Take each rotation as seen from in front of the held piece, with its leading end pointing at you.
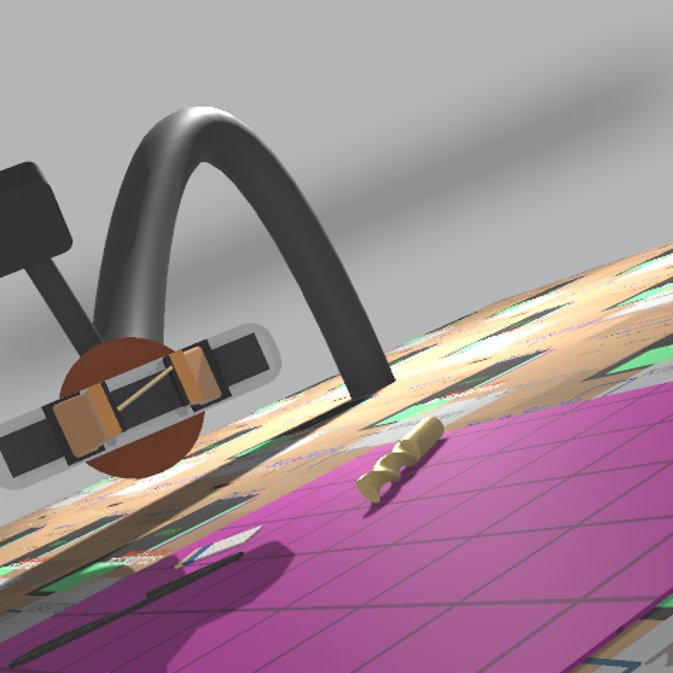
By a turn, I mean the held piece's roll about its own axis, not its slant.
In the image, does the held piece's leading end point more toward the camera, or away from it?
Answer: Toward

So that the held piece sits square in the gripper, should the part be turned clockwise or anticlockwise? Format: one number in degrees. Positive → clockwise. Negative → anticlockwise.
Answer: 15

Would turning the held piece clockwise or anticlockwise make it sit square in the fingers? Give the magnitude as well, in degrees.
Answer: 15 degrees clockwise
